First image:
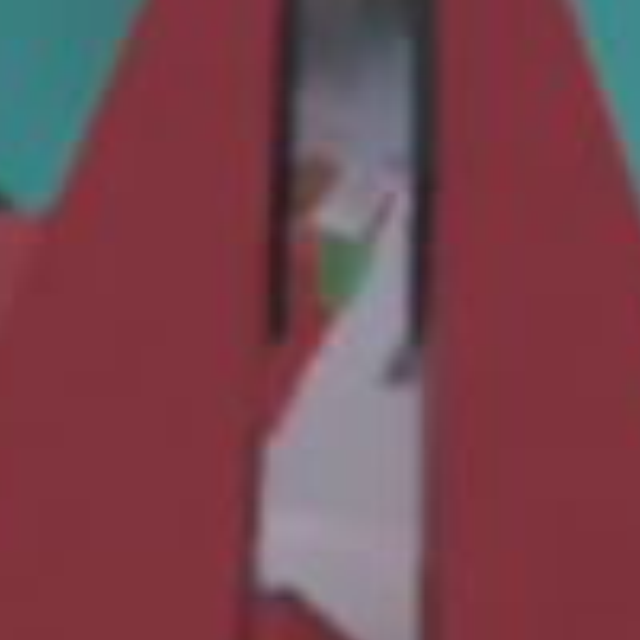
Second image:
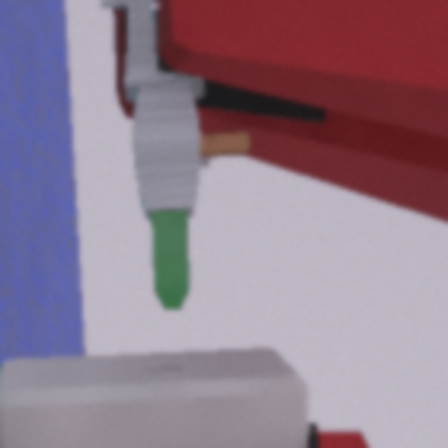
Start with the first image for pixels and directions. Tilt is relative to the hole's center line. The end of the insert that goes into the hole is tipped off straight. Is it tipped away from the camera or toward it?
away

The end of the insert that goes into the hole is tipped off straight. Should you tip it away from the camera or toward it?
toward

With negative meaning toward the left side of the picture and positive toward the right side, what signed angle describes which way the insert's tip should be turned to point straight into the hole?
+16°

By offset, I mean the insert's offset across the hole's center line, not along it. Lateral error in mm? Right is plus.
-2.3 mm

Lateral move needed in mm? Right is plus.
2.3 mm

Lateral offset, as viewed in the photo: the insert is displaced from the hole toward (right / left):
Left

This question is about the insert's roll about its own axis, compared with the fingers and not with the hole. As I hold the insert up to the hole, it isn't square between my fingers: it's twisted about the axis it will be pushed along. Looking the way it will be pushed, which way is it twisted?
Clockwise
